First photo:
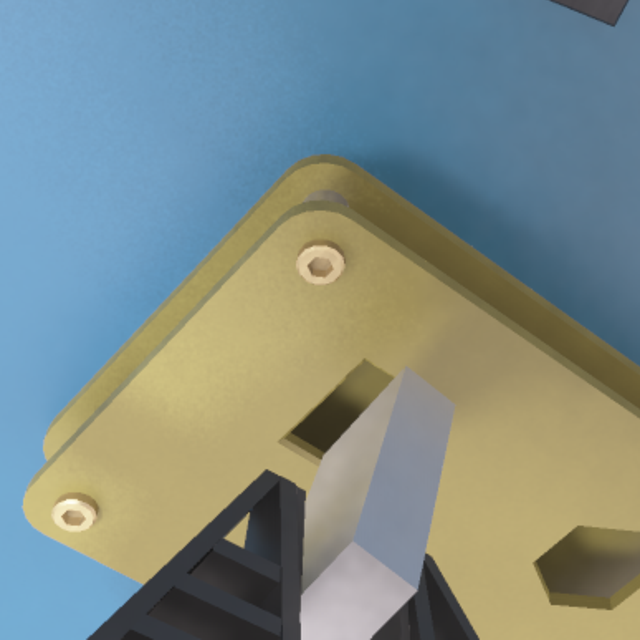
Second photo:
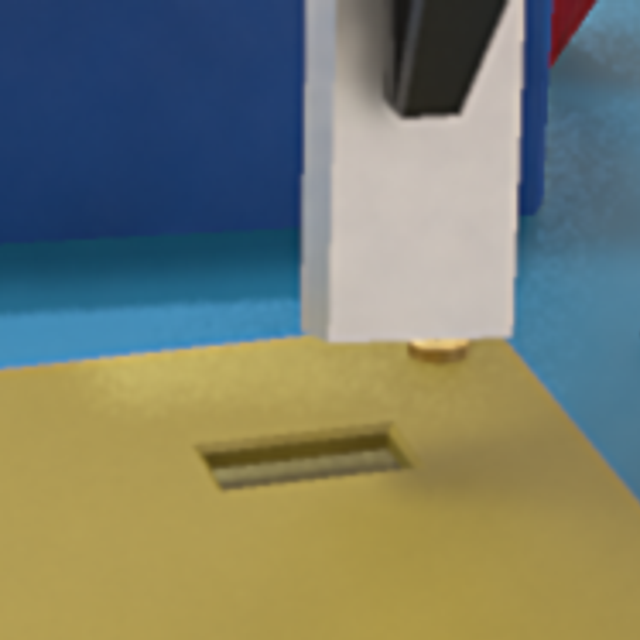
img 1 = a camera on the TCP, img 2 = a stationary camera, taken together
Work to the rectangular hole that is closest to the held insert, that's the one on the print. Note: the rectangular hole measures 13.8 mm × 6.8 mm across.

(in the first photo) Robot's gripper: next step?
Tilt the held insert's back end 9 deg right and 13 deg away from the camera, pivoting on its tip. Roll it 2 deg clockwise, as seen from its back end. Shift the held insert 0.004 m left and 0.006 m away from the camera. Then guide it straight in.
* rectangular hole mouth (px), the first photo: (349, 418)
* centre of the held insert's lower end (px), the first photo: (388, 430)
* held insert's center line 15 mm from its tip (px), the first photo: (363, 514)
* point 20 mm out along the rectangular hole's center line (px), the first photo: (342, 564)
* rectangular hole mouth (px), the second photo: (308, 455)
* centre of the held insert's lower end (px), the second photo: (405, 334)
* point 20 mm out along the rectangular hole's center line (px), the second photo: (310, 183)
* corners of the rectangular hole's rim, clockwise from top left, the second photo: (201, 447), (388, 425), (416, 464), (225, 487)
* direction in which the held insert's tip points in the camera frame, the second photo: [0.00, 0.96, 0.29]
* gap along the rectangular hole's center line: 0.008 m
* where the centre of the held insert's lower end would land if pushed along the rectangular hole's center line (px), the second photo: (403, 442)
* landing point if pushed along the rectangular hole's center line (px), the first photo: (389, 376)
